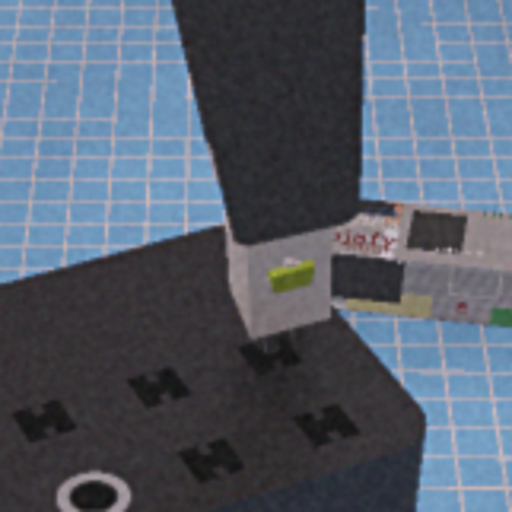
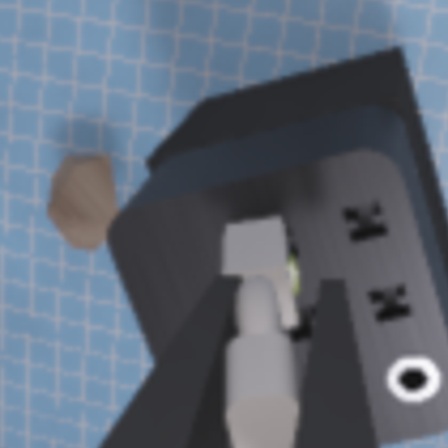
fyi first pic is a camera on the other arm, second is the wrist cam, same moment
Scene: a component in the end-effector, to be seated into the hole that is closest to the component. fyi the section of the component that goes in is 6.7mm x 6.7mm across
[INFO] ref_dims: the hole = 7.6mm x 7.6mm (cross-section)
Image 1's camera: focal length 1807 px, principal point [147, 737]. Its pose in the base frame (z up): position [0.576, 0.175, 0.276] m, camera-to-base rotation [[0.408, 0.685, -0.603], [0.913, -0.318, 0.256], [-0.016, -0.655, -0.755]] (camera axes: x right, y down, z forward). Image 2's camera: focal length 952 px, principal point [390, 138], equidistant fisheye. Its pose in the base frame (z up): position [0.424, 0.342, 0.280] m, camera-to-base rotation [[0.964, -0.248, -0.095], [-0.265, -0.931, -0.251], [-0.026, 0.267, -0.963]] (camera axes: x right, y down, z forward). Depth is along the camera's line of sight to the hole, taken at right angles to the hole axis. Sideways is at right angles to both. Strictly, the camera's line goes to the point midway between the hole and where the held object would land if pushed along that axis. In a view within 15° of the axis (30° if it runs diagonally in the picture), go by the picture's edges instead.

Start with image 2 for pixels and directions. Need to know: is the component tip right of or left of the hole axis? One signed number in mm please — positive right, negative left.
-4.0
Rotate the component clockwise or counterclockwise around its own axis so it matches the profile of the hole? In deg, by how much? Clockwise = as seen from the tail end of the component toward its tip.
counterclockwise, 9°
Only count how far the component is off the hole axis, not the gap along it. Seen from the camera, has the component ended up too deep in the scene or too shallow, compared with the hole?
Too shallow
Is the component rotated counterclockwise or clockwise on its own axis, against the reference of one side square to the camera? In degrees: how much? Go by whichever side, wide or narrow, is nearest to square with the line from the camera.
Hard to tell from this view: somewhere between 5° clockwise and 28° counterclockwise. A closer look or another angle would help.
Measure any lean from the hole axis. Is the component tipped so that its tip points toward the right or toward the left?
Its tip points toward the left.
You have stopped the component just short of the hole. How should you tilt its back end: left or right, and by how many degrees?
Left, 11°
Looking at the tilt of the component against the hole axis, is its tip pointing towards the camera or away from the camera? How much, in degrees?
towards, 1°
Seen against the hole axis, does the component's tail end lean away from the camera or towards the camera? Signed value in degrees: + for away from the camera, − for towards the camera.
1
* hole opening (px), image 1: [269, 354]
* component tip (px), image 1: [281, 334]
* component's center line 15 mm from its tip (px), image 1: [279, 262]
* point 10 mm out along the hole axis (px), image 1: [272, 299]
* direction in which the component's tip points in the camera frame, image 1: [0.08, 0.50, 0.86]
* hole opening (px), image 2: [276, 243]
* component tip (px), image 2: [258, 234]
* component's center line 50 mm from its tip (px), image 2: [265, 380]
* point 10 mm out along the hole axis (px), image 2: [268, 263]
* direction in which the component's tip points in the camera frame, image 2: [-0.15, -0.36, 0.92]
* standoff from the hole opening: 1.0 mm
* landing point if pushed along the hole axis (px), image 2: [259, 232]
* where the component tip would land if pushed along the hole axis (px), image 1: [280, 339]
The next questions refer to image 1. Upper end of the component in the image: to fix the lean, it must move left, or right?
right
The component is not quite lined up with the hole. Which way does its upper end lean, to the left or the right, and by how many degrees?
To the left, 3°
